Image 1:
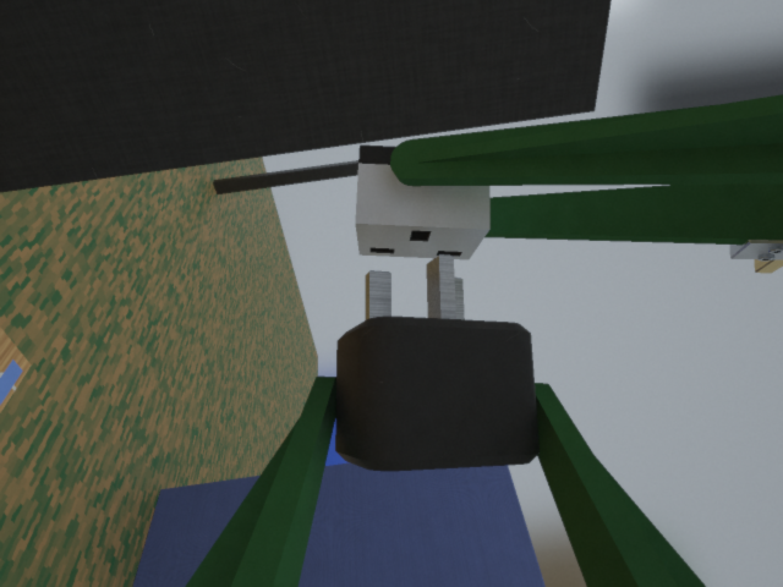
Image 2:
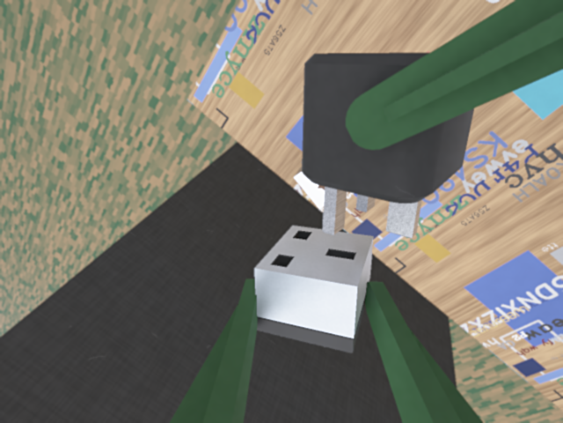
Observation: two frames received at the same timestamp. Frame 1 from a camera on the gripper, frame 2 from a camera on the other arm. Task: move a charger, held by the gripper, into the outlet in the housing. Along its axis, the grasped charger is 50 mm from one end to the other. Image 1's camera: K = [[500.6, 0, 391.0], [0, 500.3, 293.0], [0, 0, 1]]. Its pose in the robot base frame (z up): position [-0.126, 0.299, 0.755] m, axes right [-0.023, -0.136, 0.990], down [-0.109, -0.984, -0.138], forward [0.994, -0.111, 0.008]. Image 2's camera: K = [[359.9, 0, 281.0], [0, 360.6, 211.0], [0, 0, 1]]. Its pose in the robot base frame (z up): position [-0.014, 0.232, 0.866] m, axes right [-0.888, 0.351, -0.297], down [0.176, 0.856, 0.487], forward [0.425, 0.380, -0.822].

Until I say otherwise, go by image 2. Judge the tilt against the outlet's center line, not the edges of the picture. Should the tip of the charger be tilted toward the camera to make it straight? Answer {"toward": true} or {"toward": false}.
{"toward": true}

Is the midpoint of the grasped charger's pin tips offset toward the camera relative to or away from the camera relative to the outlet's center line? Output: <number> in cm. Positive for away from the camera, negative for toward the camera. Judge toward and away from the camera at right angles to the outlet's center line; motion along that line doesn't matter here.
-0.45

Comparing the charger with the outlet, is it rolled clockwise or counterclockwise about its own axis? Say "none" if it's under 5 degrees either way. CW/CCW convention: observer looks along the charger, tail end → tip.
clockwise

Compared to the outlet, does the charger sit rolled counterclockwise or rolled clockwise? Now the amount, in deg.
17 degrees clockwise

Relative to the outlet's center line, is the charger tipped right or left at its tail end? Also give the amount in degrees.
1 degree right

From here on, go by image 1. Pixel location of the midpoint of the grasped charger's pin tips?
(428, 266)

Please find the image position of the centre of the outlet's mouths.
(418, 243)

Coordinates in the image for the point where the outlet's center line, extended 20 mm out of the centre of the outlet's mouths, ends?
(416, 307)

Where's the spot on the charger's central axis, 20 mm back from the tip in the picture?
(430, 340)

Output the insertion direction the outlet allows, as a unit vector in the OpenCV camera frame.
[0.04, -0.98, 0.20]

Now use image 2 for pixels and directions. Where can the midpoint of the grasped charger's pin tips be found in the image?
(377, 226)

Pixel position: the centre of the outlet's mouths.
(319, 250)

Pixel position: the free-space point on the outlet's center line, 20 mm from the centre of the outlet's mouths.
(321, 195)

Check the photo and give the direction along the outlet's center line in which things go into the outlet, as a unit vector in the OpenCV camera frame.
[0.01, 0.94, 0.34]

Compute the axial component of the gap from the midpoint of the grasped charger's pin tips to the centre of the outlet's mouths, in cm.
1.21

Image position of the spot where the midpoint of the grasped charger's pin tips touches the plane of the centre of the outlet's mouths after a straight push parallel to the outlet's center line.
(374, 261)

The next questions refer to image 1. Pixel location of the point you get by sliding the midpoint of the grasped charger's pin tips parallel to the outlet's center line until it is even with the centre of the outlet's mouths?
(429, 223)

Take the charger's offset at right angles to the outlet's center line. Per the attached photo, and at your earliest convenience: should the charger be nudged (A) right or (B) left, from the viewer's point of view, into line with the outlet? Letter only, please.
B

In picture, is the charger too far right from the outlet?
Yes
